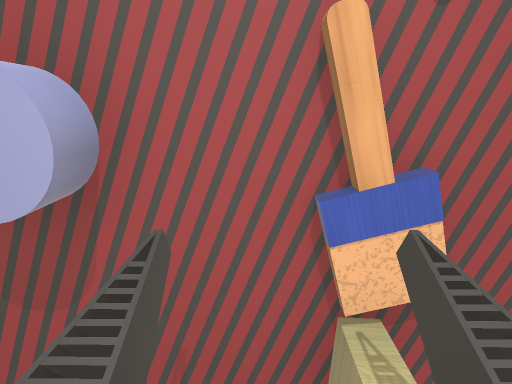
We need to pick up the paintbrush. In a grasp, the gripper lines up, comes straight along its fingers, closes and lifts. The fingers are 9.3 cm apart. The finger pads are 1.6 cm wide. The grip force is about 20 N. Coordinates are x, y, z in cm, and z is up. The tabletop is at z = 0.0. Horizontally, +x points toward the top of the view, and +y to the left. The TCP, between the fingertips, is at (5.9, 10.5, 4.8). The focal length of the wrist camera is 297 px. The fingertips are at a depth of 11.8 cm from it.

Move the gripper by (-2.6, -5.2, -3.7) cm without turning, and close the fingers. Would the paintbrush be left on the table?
No.

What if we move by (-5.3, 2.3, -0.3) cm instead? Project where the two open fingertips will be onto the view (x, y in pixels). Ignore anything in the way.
(129, 344) and (332, 345)

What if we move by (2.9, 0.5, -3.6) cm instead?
(173, 154) and (365, 153)

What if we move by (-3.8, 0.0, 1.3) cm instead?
(165, 344) and (405, 346)

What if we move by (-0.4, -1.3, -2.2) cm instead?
(209, 228) and (407, 228)

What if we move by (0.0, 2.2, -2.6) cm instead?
(137, 217) and (330, 218)

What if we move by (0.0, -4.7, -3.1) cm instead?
(281, 214) and (470, 215)
